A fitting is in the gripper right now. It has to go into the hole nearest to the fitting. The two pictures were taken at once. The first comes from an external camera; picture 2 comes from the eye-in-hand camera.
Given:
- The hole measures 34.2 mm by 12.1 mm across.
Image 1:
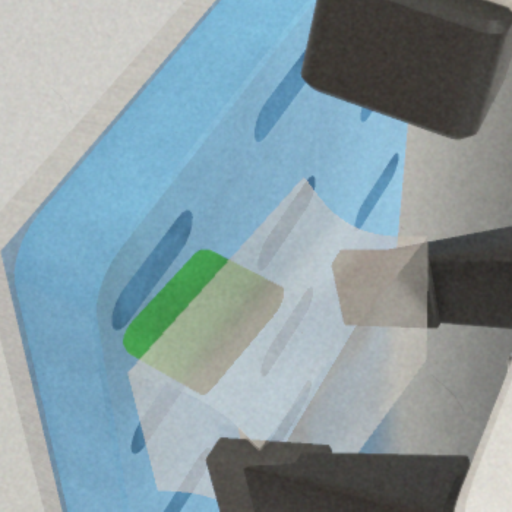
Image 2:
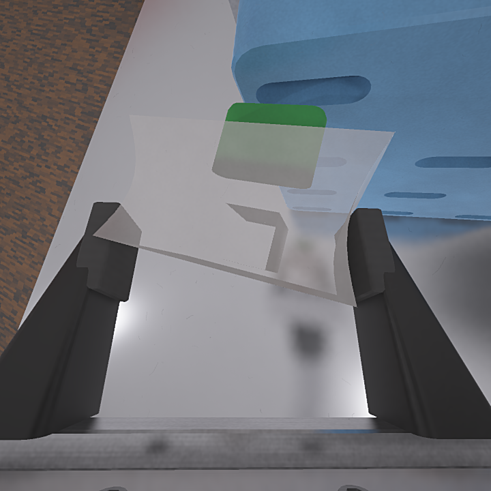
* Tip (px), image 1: (165, 297)
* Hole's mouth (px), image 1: (153, 268)
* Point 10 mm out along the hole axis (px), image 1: (192, 285)
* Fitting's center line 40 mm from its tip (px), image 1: (320, 381)
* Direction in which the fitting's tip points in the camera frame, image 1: [-0.83, -0.38, 0.40]
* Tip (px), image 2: (275, 112)
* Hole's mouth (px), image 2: (310, 93)
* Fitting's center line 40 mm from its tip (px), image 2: (242, 243)
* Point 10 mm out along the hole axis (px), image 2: (306, 125)
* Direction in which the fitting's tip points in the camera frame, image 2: [0.25, -0.97, 0.07]
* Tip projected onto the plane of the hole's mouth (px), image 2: (278, 83)
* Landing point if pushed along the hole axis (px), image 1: (130, 282)
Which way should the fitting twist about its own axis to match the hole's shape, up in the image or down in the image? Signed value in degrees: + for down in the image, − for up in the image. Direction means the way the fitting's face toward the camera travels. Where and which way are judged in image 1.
-2
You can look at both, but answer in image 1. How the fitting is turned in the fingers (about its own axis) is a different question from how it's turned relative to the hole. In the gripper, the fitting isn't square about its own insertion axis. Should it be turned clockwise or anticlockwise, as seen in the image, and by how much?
clockwise, 18°
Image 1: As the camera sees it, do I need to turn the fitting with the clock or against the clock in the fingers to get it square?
with
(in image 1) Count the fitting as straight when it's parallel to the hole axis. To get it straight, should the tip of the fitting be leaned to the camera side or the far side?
Lean it 7° to the camera side.
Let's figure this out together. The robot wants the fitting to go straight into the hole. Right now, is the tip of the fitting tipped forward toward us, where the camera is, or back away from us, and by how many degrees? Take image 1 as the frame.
Back away from us, 7 degrees.
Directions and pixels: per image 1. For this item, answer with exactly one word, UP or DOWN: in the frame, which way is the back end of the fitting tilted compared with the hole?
DOWN
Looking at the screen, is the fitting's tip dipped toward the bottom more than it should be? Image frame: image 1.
No
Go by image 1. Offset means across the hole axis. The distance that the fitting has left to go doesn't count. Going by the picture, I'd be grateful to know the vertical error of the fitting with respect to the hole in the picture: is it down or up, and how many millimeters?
Down, 5 mm
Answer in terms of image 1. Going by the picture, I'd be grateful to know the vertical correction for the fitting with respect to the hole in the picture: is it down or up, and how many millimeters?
Up, 5 mm
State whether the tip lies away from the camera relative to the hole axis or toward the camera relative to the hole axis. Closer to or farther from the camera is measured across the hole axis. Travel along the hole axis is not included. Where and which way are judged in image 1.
Toward
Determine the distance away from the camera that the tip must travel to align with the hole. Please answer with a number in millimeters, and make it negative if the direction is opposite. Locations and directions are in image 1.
9
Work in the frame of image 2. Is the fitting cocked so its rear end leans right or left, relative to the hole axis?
Left
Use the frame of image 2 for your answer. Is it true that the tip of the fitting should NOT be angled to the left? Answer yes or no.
no
